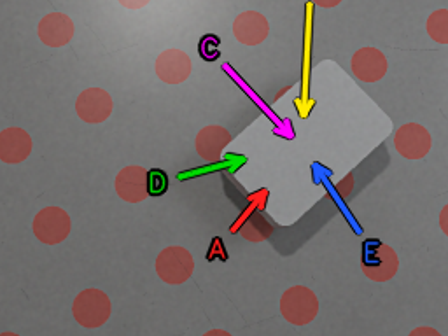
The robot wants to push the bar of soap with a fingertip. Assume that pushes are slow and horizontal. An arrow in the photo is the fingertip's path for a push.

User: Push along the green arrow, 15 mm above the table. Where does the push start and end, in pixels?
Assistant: From (180, 176) to (242, 159)

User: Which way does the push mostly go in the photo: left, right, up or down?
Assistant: right

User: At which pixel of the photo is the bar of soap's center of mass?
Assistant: (303, 145)

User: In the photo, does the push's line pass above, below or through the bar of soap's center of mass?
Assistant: Through it

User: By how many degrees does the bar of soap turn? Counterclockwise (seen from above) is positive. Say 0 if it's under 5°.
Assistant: 0
